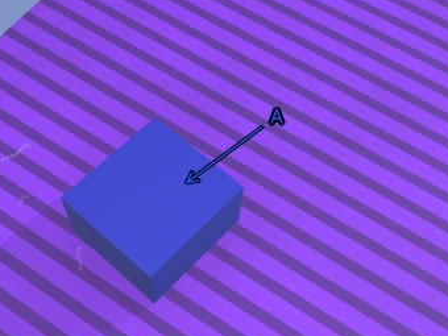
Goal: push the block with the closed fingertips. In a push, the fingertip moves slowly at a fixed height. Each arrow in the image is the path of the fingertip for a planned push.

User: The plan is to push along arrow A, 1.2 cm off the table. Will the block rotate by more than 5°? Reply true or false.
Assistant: false
